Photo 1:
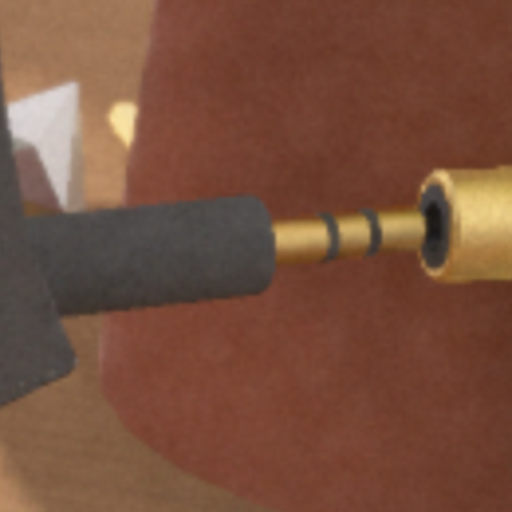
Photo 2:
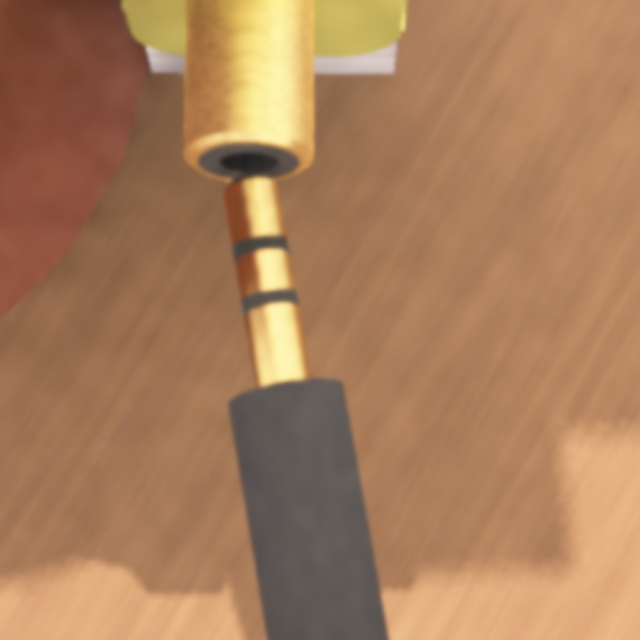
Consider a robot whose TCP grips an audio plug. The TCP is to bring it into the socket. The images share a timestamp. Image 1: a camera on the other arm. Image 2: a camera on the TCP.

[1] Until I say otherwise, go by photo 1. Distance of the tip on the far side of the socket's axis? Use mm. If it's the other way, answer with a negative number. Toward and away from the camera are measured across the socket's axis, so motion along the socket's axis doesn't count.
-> 0.0
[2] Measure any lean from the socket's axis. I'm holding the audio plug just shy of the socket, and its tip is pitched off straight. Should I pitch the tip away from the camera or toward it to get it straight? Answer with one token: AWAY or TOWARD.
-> TOWARD
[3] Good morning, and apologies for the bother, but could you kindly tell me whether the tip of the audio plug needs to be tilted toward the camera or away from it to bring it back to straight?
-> Toward
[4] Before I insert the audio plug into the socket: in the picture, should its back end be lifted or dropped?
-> Lifted
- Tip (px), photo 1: (418, 227)
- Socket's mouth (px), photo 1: (434, 226)
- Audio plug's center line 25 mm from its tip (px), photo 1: (115, 259)
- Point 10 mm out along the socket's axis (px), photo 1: (307, 231)
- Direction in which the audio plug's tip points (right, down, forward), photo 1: [0.91, -0.16, 0.39]
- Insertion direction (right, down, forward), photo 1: [0.96, -0.08, 0.26]
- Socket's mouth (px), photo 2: (248, 162)
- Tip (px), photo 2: (248, 181)
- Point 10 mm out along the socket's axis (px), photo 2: (248, 314)
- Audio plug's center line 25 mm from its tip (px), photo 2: (316, 570)
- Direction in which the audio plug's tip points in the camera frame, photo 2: [-0.17, -0.97, 0.19]
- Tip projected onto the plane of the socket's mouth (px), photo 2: (248, 161)
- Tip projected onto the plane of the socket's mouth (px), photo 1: (434, 226)
